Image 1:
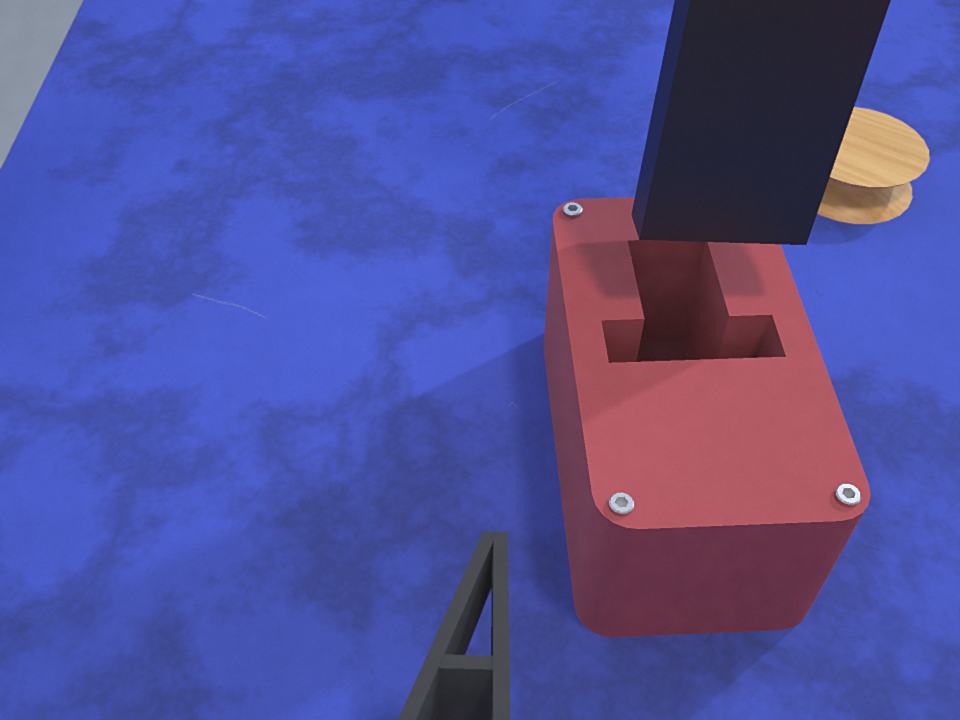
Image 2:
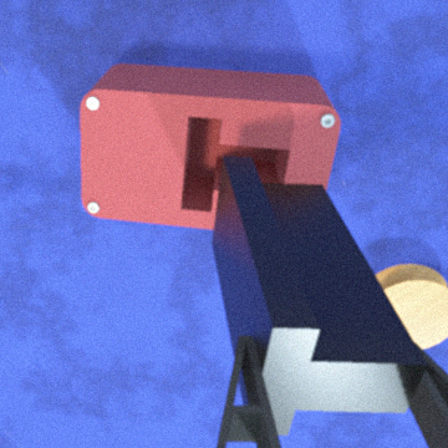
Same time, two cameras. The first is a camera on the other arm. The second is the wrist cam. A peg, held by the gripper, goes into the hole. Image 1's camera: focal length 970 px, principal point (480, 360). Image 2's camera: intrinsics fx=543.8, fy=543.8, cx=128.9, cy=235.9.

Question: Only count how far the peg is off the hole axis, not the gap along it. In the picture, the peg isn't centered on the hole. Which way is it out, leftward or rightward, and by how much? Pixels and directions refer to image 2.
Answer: Rightward, 11.6 mm
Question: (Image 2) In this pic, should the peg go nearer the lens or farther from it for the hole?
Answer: Nearer
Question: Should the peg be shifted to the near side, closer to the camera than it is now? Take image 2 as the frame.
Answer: Yes
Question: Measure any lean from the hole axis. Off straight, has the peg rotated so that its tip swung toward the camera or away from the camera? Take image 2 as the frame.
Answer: Toward the camera
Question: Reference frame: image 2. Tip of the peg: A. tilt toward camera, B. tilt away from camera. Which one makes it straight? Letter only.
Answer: B
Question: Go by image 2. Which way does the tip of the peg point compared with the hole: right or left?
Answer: Left
